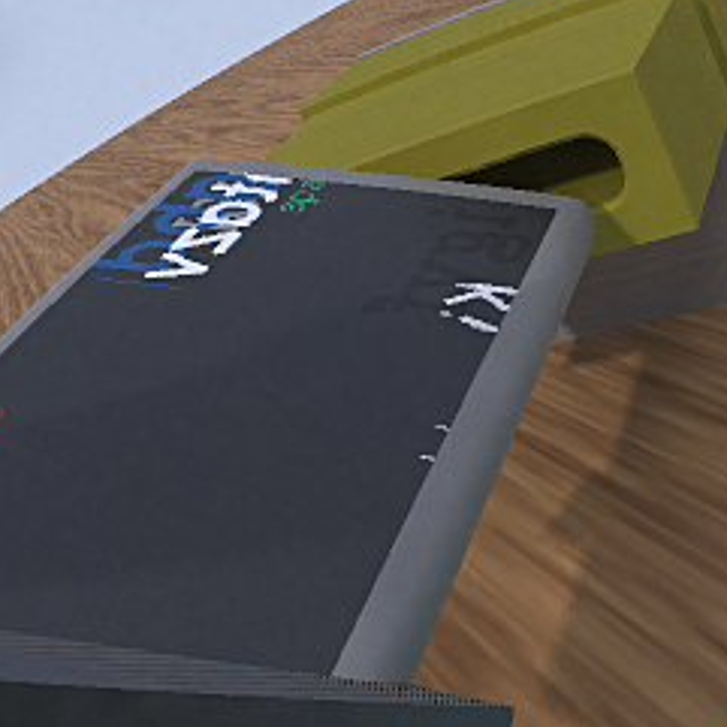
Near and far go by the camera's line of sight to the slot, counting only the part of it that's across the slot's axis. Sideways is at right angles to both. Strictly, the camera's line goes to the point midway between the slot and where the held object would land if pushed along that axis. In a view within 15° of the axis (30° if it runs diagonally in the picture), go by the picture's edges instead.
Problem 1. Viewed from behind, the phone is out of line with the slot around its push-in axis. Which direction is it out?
Clockwise
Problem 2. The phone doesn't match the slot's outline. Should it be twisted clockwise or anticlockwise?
anticlockwise
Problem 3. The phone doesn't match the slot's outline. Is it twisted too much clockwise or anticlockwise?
clockwise
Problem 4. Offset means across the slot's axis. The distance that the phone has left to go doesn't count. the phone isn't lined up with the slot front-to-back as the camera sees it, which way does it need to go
back, away from the camera
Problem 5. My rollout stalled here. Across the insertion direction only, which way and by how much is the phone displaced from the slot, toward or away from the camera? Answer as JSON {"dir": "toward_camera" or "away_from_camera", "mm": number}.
{"dir": "toward_camera", "mm": 1.5}
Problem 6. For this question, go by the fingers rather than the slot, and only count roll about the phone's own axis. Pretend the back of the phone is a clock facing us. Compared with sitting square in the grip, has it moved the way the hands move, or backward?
It has moved the way the hands move, 2°.
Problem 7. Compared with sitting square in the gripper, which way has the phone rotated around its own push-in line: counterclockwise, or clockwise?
It has rotated clockwise, by 2 degrees.
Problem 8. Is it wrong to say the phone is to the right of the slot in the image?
Yes
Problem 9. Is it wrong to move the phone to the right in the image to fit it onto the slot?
No
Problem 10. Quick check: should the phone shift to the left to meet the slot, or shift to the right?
It should shift to the right.
